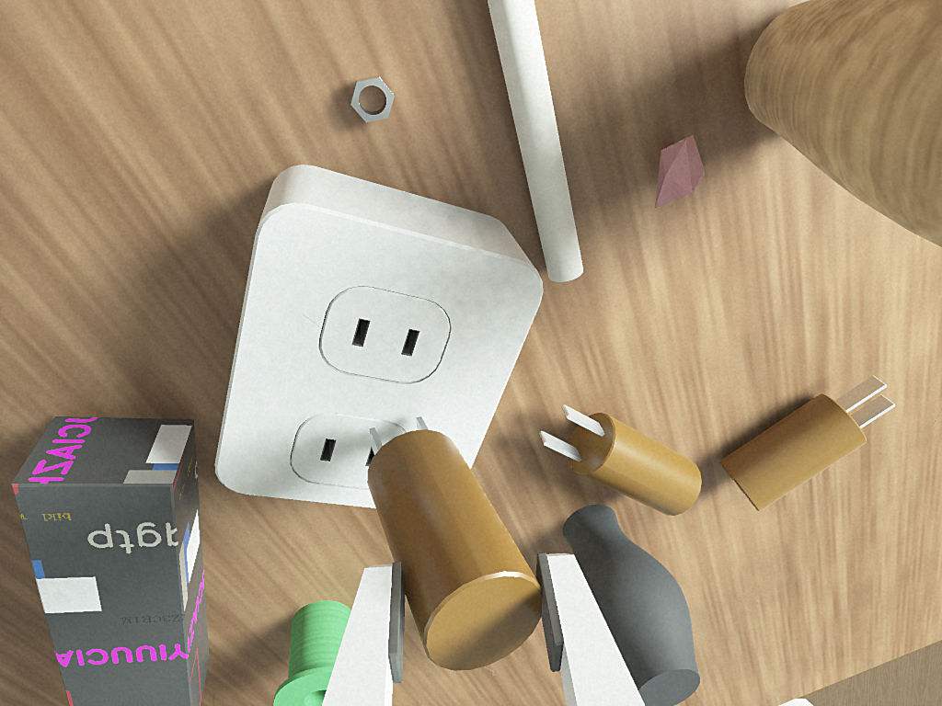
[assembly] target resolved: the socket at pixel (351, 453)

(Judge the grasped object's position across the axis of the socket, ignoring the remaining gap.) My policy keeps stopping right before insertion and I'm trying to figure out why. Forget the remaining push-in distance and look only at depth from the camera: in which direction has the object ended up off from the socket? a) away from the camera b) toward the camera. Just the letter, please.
b
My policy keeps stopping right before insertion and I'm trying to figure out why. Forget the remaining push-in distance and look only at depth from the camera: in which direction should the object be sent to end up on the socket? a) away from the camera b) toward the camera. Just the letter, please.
a
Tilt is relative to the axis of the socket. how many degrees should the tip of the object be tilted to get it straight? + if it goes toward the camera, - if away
+4°
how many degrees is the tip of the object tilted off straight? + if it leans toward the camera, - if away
-4°
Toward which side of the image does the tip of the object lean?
Left
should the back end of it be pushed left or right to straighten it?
left
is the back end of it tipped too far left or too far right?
right
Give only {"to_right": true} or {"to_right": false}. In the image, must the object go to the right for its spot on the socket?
{"to_right": false}
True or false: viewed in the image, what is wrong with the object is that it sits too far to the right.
True
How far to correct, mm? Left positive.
12.6 mm
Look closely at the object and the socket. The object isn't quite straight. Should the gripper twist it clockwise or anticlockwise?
clockwise
